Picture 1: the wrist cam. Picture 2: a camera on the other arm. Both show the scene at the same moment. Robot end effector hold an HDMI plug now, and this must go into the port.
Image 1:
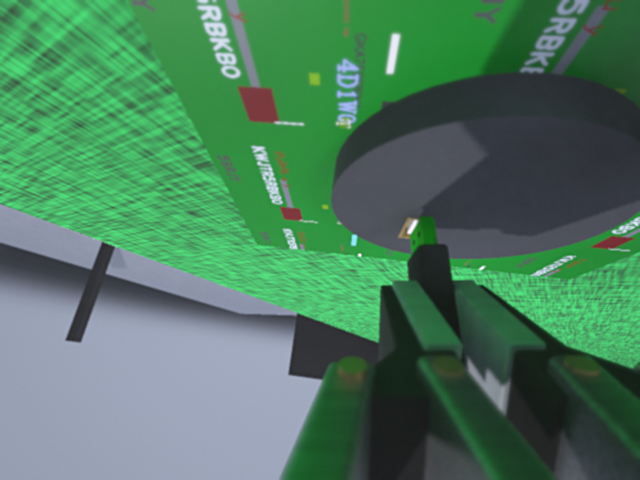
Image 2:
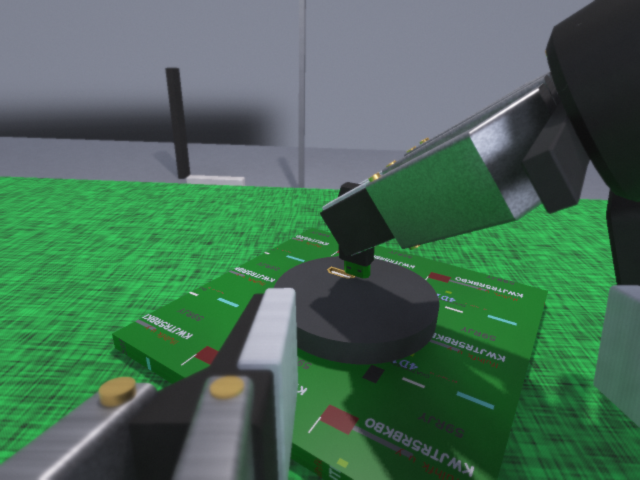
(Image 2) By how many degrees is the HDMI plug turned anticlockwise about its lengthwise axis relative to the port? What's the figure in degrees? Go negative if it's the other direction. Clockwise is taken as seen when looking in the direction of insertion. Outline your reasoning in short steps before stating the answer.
Across its tip, its midline runs from [344, 270] to [368, 277]
Matched to the port, that would run from [344, 270] to [368, 277]
So it's rolled about 0°
Final answer: 0
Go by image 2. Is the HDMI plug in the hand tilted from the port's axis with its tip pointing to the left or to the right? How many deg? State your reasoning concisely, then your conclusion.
Tip at [356, 274]
30 mm back along its center line: [356, 222]
If it were straight, that would be at [359, 219]
The difference has a component of 3.6 px to the left
At about 2.08 px/mm, that's 3.6 / 2.08 = 1.7 mm
Its back end leans asin(1.7 / 30) = 3° that way, so its tip points to the right
Final answer: 3 deg right
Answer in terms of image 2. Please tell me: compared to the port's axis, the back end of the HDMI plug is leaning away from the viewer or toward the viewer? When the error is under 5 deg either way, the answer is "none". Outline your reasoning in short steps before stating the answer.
If it were straight, the HDMI plug would be seen about 62° from end-on
It's seen about 55° from end-on
Its back end leans 62 - 55 = 7° toward the viewer, so its tip points away from the viewer
Final answer: toward
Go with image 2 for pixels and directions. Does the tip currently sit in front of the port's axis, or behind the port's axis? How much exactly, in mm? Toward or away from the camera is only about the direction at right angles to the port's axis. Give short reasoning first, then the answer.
Image 2: tip at [356, 274], port at [340, 273]
Image 1: tip at [422, 225], port at [413, 229]
Let g be the gap along the axis, d the offset away from image 2's camera, and s the offset to the right in image 2
s ≈ 8.1 mm
In image 2 it looks -0.1 mm out along the axis: 0.88 g + 0.47 d - 0.01 s = -0.1
In image 1 it looks 2.7 mm across the axis (right is positive): -0.96 d - 0.27 s = 2.7
Solving: g = 2.7 mm, d = -5.1 mm
Final answer: 5.1 mm in front
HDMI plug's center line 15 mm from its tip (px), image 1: [428, 273]
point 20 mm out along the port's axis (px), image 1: [411, 288]
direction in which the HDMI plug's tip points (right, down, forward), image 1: [0.00, -0.93, 0.36]
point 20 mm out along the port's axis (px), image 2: [342, 238]
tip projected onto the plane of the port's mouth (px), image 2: [356, 278]
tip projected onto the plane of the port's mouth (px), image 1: [422, 217]
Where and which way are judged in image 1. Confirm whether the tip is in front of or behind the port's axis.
in front
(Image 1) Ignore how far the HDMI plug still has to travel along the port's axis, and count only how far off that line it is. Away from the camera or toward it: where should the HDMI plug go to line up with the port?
Away from it
